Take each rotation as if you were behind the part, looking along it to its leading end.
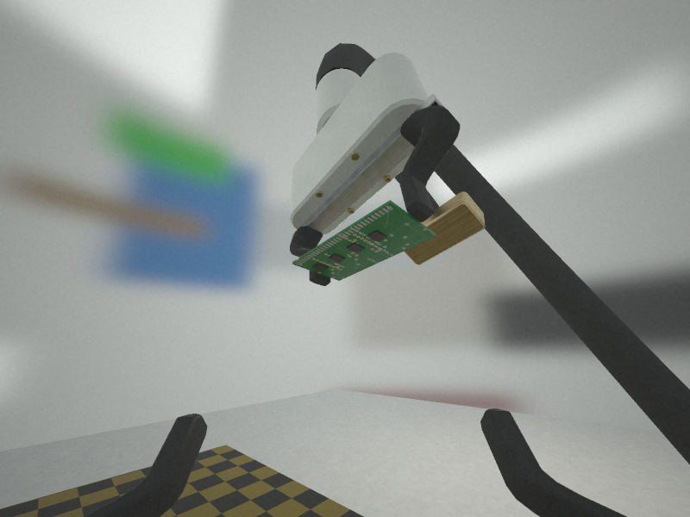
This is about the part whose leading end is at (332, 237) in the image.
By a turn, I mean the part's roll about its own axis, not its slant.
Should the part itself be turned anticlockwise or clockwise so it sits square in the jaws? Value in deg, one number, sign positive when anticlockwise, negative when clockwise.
-5
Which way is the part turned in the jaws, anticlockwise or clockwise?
Anticlockwise
